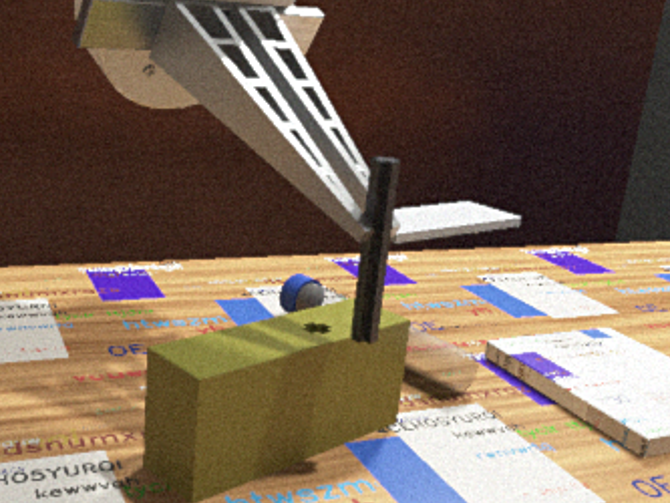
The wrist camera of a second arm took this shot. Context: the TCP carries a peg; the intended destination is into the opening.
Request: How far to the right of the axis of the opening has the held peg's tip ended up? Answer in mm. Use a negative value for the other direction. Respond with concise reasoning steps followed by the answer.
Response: Tip at (363, 339), opening at (317, 328)
Gap along the axis ≈ 3.7 mm
Pushed straight in, it lands at (362, 349)
Its miss has a component of 47.4 px to the right
Scale that way ≈ 2.95 px/mm
Offset = 47.4 / 2.95 = 16.1 mm
=> 16.1
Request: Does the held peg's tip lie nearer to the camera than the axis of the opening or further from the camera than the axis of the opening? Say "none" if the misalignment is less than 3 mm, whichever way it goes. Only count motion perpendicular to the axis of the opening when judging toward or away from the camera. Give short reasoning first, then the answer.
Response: Tip at (363, 339), opening at (317, 328)
Gap along the axis ≈ 3.7 mm
Pushed straight in, it lands at (362, 349)
Its miss has a component of 16.0 px nearer to the camera
Scale that way ≈ 1.1 px/mm
Offset = 16.0 / 1.1 = 14.5 mm
=> nearer
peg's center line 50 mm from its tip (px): (381, 190)
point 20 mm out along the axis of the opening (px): (322, 273)
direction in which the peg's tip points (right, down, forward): [-0.08, 0.95, 0.30]
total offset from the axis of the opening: 21.7 mm
